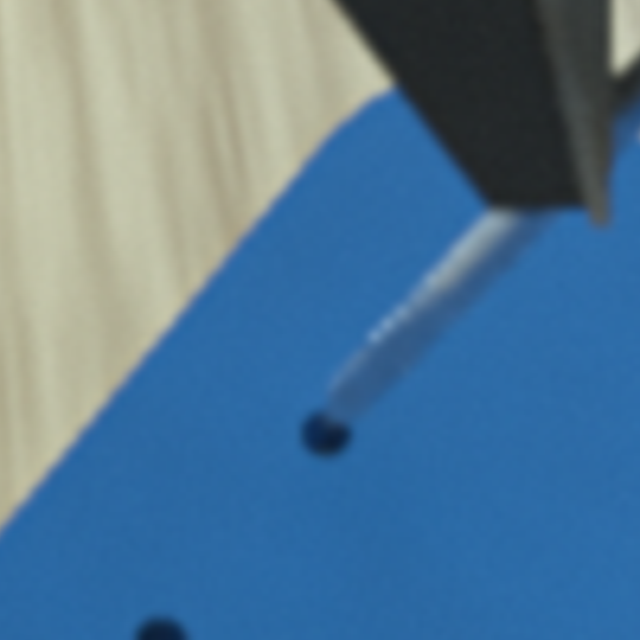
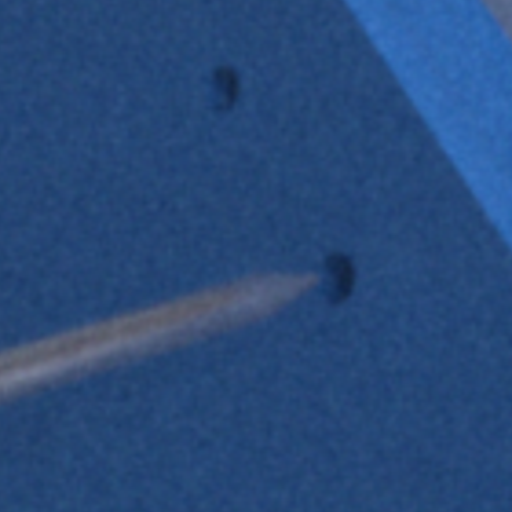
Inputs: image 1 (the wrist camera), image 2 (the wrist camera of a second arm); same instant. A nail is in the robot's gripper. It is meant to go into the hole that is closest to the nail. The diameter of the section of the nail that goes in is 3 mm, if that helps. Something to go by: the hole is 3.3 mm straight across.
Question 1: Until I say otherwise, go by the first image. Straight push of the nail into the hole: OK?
Not yet. Swing the nail's rear end 17° left, pivoting on its tip. Then guide it straight in.
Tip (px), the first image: (326, 423)
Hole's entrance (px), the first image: (325, 433)
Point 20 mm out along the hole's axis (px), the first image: (332, 292)
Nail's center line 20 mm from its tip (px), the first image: (437, 306)
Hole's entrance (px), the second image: (336, 278)
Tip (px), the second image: (317, 278)
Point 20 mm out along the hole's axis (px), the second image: (82, 265)
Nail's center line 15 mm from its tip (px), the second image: (116, 341)
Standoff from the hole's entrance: 2 mm
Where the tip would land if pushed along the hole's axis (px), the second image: (336, 279)
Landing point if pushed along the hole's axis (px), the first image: (326, 434)
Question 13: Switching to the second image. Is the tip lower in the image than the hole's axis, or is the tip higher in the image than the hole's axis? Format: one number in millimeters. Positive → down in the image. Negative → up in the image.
0
